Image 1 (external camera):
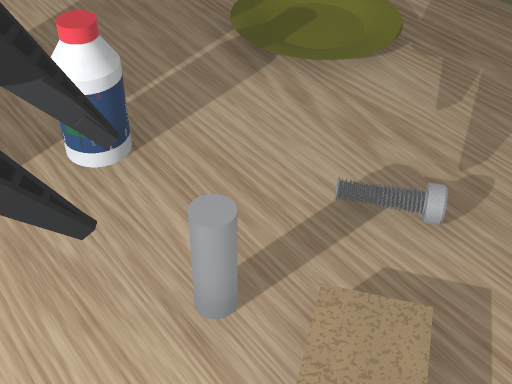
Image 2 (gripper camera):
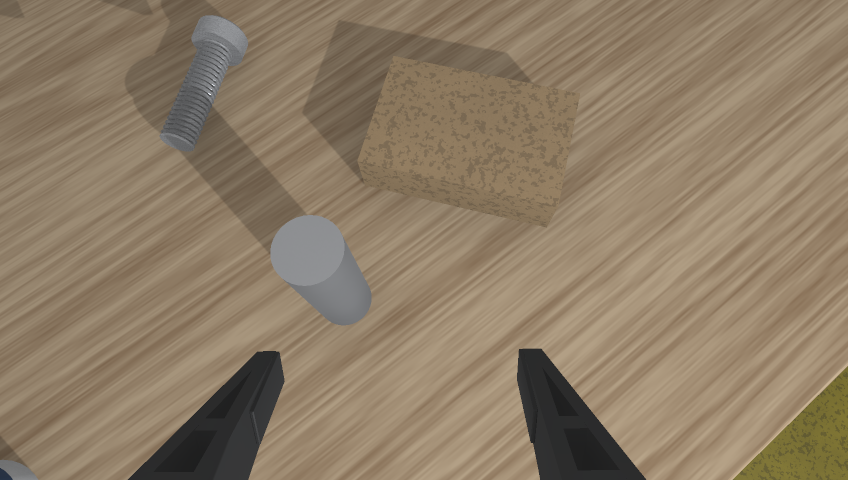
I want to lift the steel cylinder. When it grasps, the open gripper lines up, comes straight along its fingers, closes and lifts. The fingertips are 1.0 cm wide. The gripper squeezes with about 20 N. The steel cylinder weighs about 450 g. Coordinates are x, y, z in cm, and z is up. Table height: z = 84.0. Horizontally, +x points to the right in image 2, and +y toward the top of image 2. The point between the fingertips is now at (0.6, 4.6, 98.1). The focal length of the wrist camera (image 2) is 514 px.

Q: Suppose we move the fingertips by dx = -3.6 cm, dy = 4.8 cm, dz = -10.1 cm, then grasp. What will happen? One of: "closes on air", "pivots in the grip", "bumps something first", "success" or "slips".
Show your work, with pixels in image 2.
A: Open fingertips: (276, 283) and (403, 281)
Their height above the table: 4.1 cm
Way in: clear.
The fingers overlap it by 2.3 cm from their tips.
Width at the pads: 2.8 cm
Once gripped, the pads press on it head-on.
Weight: about 450 g
Center of mass: (329, 278)
The pads can hold that.
Answer: success
